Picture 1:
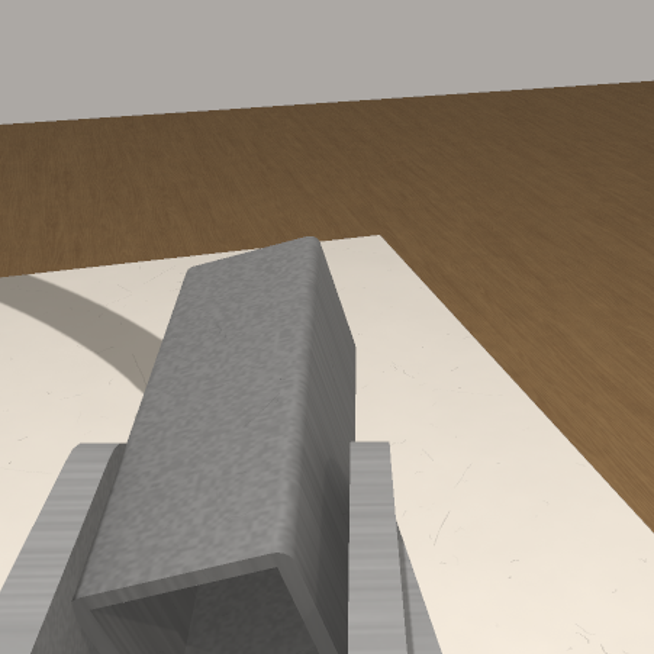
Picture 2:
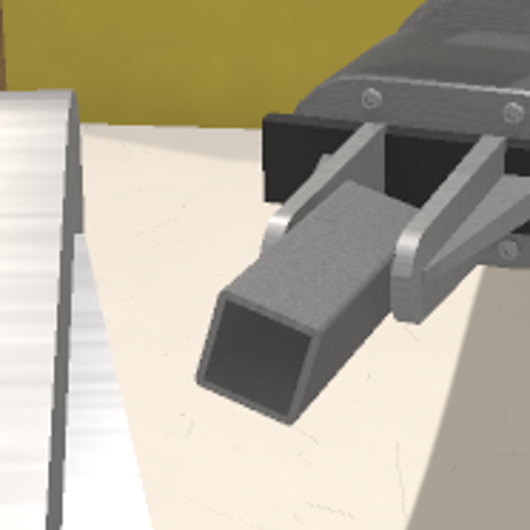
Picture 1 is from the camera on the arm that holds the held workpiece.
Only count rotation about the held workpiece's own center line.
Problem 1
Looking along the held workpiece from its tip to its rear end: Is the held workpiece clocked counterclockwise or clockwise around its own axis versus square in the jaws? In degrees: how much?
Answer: 16° clockwise
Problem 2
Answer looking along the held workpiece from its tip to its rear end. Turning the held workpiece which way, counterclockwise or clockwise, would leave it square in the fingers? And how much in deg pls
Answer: 16° counterclockwise
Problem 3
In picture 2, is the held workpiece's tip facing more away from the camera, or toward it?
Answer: Toward
